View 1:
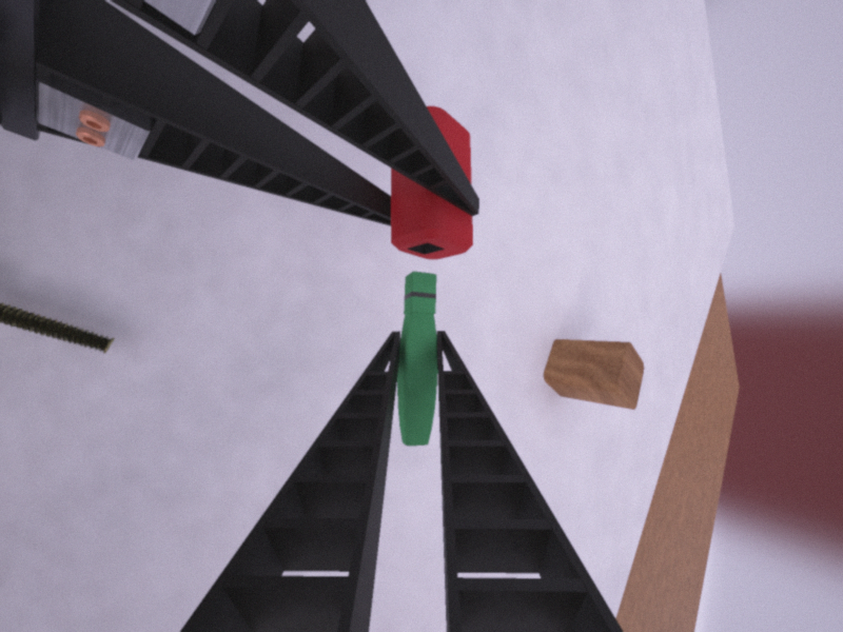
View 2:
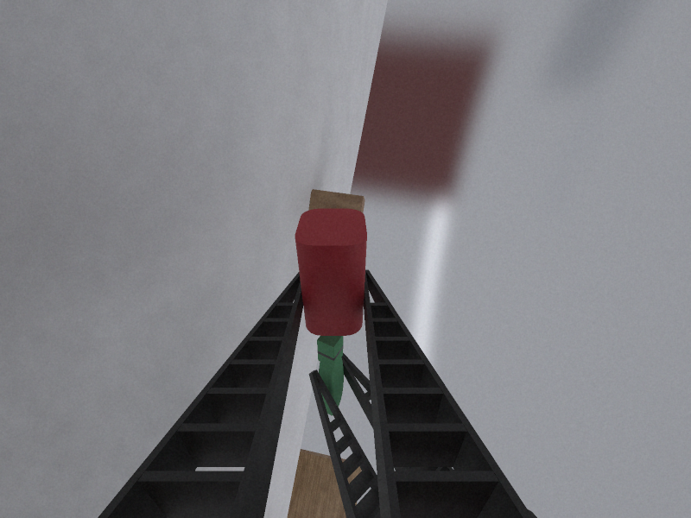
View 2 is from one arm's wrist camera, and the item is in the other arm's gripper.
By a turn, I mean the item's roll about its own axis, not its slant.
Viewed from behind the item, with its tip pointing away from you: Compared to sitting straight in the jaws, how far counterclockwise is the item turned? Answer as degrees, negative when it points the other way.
-22
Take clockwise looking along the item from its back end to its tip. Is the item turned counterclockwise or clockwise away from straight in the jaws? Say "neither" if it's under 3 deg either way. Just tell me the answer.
clockwise
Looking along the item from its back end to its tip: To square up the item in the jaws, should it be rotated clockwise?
no
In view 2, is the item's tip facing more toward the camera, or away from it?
toward
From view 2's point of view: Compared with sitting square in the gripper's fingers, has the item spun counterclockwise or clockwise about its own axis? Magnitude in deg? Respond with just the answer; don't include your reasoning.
counterclockwise, 22 deg
